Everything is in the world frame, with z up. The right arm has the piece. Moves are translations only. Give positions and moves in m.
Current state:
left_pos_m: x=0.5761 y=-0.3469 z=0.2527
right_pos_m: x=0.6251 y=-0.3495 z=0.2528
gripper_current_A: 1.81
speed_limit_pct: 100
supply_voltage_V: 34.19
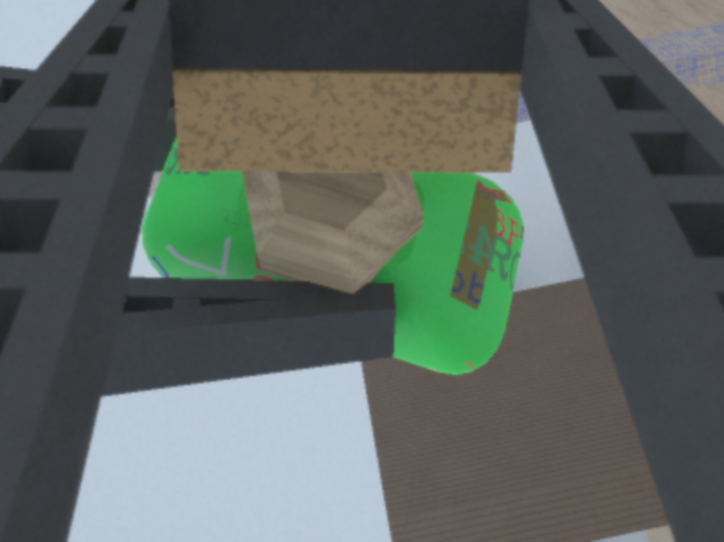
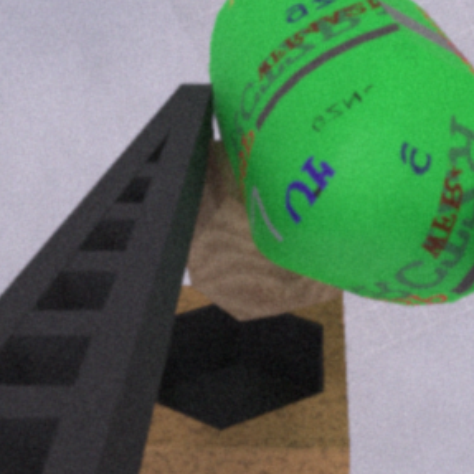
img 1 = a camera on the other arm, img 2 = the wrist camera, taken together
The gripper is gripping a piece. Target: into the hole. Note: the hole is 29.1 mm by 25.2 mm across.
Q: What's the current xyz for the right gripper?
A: x=0.6251 y=-0.3495 z=0.2528

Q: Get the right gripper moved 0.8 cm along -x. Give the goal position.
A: x=0.6171 y=-0.3495 z=0.2528
